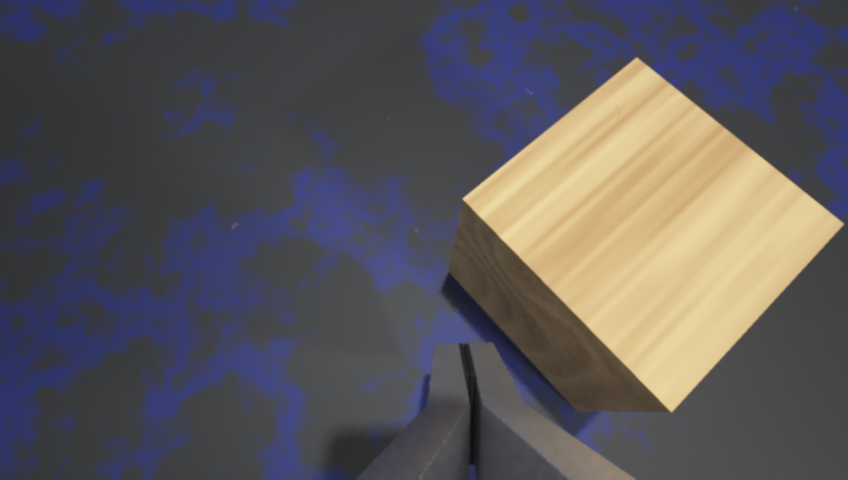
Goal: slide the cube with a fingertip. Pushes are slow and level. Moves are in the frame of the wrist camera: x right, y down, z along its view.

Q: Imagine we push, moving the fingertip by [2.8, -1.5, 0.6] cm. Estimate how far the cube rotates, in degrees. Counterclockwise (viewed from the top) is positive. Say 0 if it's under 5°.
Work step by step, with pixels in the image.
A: The push goes from [463, 385] to [573, 318].
In the image, it goes mostly right.
The center of mass is at [603, 252].
The push's line passes below the center of mass.
Pushing right, below the center of mass, turns it counterclockwise.
Answer: 8
